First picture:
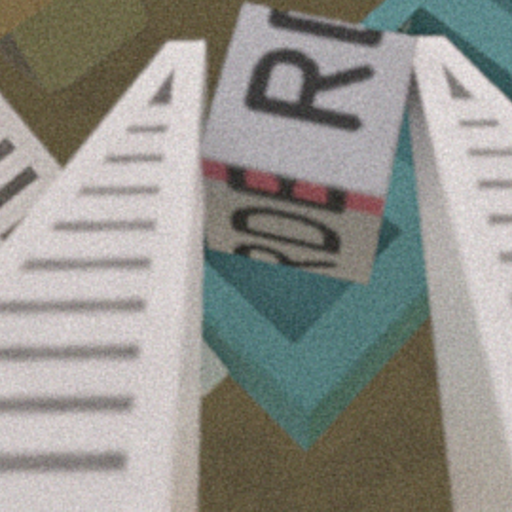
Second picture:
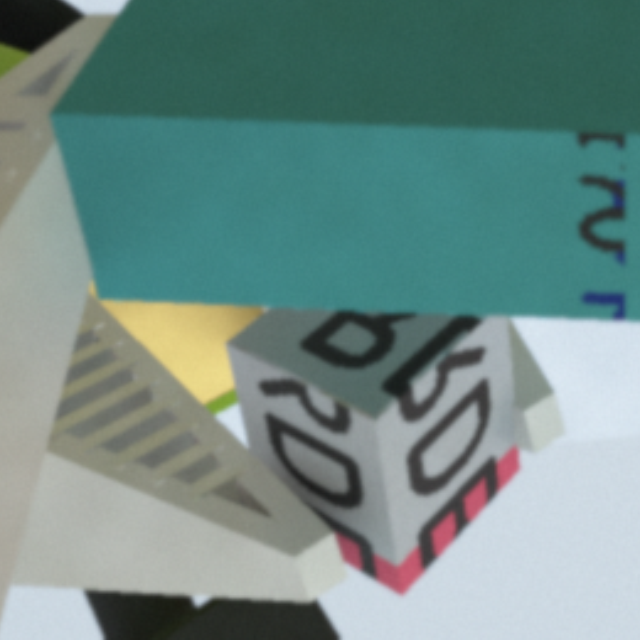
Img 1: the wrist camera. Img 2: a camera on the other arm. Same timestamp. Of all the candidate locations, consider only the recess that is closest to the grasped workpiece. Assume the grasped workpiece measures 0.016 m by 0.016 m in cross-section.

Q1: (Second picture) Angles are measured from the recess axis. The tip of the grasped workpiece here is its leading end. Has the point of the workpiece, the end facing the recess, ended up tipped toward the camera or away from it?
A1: Away from it
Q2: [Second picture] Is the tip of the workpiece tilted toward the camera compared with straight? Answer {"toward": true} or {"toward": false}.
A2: {"toward": false}
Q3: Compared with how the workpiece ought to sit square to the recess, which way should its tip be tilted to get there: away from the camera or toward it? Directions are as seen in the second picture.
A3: Toward it
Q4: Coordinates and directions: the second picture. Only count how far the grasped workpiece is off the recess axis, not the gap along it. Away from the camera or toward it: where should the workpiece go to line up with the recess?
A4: Toward it
